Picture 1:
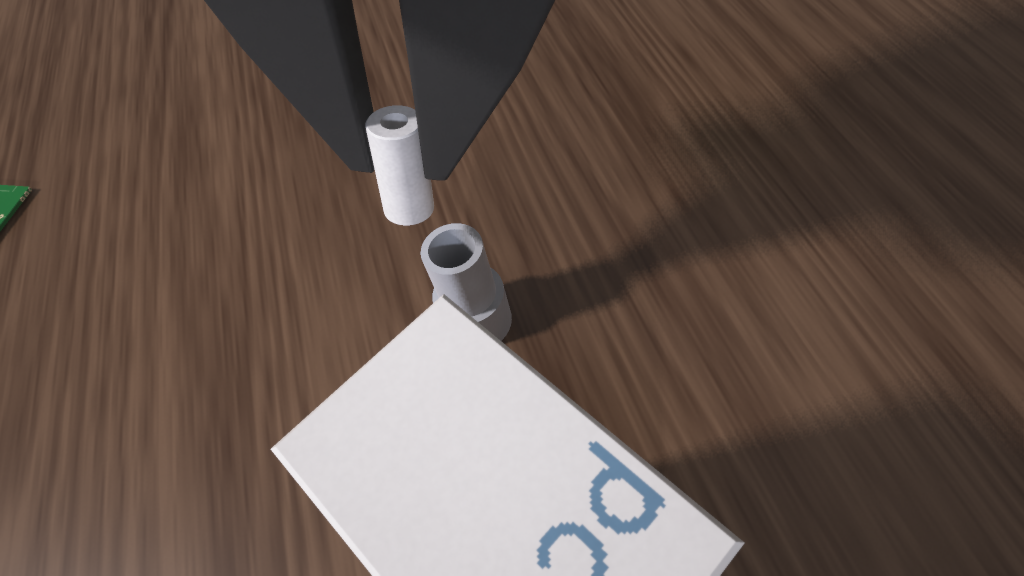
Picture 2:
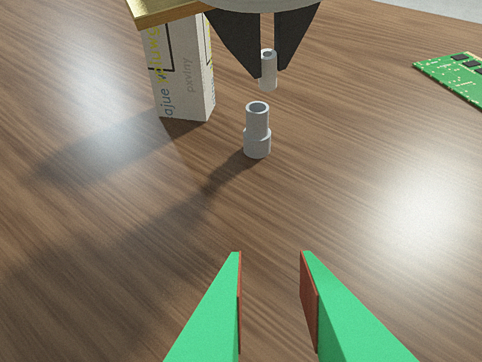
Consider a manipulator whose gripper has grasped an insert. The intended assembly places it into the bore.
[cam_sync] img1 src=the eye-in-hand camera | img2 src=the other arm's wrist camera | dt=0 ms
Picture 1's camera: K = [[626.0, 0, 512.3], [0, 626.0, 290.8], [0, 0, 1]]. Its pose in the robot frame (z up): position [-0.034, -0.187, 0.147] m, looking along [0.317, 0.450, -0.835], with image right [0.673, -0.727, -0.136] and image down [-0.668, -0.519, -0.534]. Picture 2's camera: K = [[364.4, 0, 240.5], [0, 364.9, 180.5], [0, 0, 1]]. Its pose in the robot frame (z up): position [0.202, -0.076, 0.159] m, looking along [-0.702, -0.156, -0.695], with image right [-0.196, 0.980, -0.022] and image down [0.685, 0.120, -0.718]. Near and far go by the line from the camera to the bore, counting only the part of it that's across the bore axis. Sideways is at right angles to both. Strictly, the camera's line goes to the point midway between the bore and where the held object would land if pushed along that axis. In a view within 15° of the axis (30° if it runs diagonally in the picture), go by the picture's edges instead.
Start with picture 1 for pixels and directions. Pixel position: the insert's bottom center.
(409, 207)

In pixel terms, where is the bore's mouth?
(451, 248)

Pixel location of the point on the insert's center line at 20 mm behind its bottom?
(395, 130)

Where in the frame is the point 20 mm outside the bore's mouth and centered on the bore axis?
(430, 190)

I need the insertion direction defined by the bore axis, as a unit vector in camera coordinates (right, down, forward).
[0.14, 0.53, 0.83]

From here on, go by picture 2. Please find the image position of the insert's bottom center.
(267, 85)

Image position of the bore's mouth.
(257, 107)

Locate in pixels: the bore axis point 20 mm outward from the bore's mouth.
(257, 77)

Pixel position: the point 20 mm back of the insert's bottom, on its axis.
(267, 57)

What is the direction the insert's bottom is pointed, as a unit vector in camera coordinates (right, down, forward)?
[0.07, 0.58, 0.81]

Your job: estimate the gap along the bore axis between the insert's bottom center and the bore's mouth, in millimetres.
14 mm

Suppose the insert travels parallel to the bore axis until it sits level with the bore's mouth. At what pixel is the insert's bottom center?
(267, 105)

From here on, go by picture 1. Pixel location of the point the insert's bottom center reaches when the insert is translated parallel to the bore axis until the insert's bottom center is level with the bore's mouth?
(425, 245)

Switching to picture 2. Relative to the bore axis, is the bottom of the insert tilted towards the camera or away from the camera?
away

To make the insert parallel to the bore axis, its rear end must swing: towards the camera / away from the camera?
away

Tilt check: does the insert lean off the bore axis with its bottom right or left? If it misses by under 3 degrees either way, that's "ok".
ok

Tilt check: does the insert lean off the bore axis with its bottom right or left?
right

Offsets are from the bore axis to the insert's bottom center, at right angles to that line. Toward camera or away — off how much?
2 mm away from the camera.
